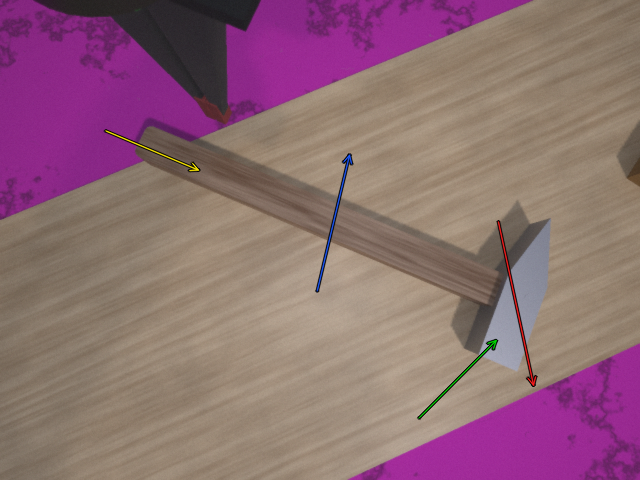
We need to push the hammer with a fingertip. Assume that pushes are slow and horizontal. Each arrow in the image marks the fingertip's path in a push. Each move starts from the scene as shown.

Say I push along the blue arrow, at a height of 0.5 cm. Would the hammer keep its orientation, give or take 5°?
No

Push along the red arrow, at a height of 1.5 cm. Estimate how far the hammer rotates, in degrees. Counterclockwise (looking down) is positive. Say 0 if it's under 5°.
-50
